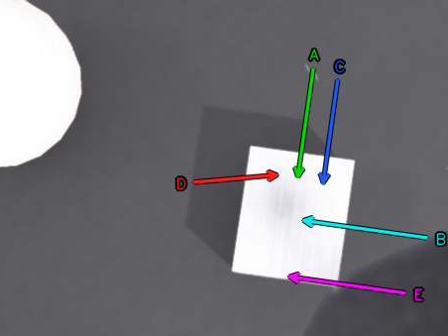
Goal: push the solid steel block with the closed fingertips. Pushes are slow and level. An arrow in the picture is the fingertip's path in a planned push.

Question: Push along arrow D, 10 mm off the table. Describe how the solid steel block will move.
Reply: It slides, and turns clockwise by about 35° (seen from above).

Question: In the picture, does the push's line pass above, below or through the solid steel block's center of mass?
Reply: Above it

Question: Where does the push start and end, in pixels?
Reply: From (194, 182) to (276, 174)
